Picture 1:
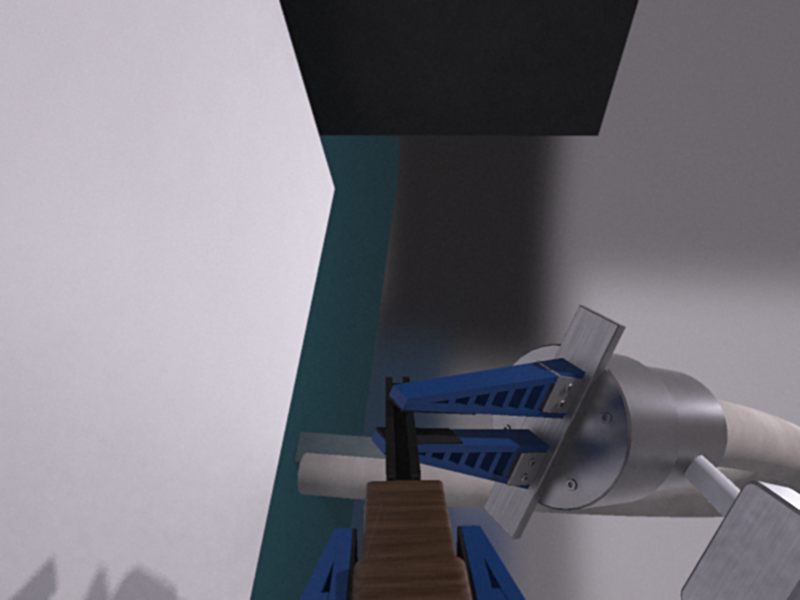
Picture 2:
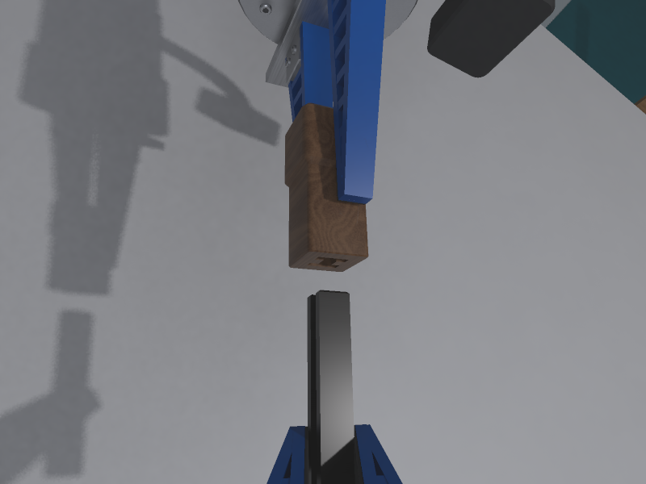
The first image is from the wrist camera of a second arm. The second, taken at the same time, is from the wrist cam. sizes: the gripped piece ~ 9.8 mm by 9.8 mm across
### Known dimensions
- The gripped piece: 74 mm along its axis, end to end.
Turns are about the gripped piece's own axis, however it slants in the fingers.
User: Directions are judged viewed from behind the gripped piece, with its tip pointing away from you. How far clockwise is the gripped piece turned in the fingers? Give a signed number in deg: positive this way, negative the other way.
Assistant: 21

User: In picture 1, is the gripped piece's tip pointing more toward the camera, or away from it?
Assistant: Toward
